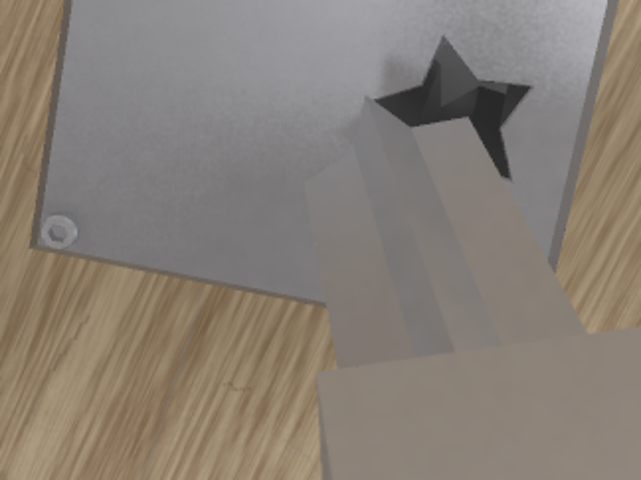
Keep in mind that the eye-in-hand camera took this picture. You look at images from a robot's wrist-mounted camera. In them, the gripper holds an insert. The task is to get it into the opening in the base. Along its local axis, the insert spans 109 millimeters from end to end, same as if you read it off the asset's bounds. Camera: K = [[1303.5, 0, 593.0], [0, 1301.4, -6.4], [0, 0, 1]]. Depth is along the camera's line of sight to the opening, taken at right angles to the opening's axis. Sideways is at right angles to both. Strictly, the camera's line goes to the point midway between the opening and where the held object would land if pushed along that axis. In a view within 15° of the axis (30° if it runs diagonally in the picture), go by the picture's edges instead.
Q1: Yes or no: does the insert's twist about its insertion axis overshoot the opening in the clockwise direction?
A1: No
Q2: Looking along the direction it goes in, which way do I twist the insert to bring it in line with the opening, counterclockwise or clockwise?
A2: Twist it 13° clockwise.
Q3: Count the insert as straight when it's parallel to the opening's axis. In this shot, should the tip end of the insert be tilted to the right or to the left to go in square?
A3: It should be tilted to the right.
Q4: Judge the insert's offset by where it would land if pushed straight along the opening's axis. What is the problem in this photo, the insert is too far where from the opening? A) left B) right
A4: A
